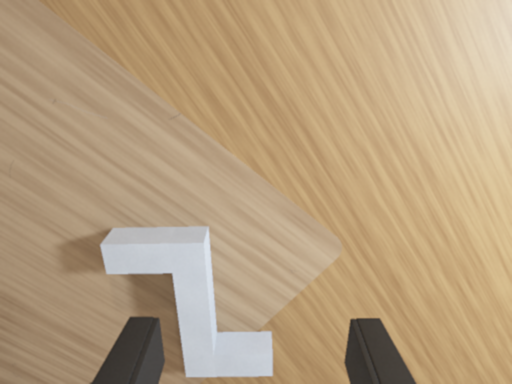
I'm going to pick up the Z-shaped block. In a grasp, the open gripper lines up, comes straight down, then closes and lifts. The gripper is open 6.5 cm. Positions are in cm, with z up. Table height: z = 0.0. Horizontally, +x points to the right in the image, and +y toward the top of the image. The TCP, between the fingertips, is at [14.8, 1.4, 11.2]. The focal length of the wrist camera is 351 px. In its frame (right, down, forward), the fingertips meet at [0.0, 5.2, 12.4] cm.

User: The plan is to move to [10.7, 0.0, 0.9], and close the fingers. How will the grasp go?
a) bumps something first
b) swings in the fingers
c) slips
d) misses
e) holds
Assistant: a

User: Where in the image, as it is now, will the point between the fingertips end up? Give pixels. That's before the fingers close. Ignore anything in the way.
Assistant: [191, 231]

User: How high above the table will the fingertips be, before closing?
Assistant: 0.9 cm

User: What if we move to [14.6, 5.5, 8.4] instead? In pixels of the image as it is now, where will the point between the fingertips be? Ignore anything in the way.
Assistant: [248, 201]

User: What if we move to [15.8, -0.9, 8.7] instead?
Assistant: [277, 334]

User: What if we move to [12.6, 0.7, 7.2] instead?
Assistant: [208, 283]

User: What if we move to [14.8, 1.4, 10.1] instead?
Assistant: [254, 318]
